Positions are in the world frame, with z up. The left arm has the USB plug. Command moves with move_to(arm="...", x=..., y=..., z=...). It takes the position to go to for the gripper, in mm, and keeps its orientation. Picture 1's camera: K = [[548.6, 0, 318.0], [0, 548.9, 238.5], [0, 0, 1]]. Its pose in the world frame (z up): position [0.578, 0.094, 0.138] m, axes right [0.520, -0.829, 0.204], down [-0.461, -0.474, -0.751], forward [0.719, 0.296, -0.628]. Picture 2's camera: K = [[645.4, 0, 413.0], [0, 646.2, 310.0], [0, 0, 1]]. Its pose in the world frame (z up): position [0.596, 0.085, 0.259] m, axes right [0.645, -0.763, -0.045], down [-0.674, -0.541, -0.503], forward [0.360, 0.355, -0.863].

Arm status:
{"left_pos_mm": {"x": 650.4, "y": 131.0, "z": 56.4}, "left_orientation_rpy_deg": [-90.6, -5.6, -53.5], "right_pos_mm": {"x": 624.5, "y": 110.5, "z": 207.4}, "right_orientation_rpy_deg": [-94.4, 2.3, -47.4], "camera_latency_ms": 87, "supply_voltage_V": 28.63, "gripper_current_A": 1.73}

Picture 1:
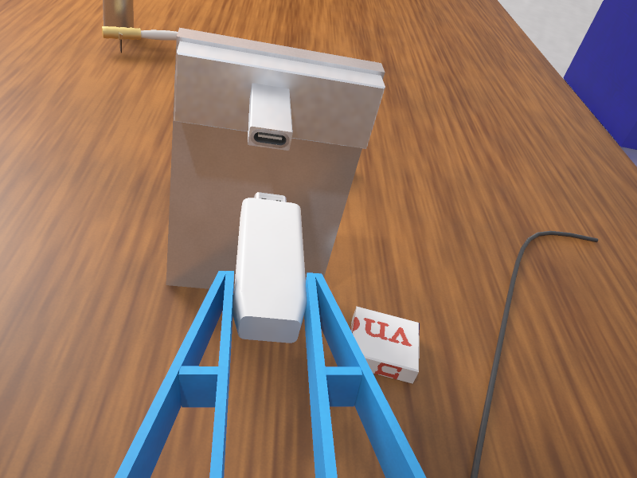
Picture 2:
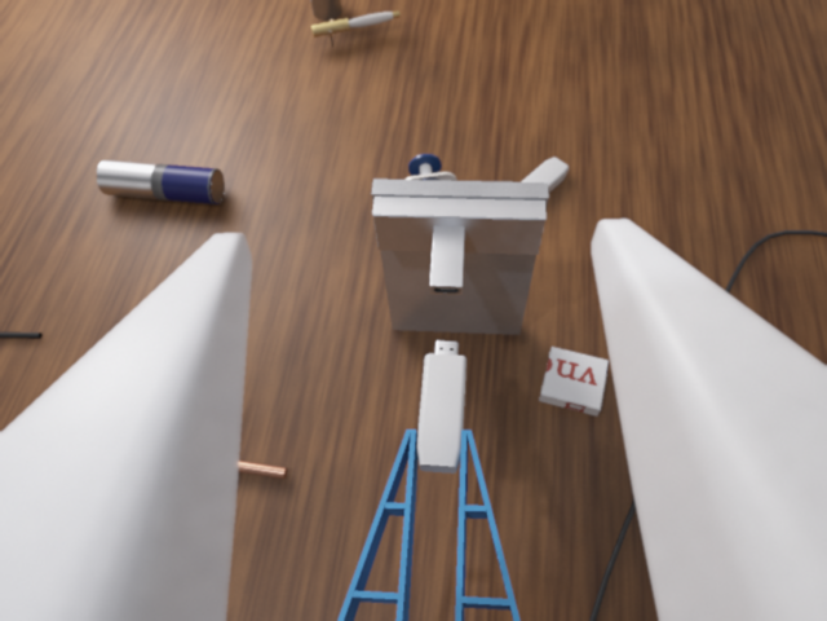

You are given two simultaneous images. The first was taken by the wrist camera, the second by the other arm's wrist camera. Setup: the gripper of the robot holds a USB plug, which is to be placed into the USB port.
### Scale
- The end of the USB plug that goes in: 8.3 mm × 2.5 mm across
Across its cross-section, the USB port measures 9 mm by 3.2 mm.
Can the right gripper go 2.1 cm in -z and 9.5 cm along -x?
move_to(arm="right", x=529.5, y=110.5, z=186.4)
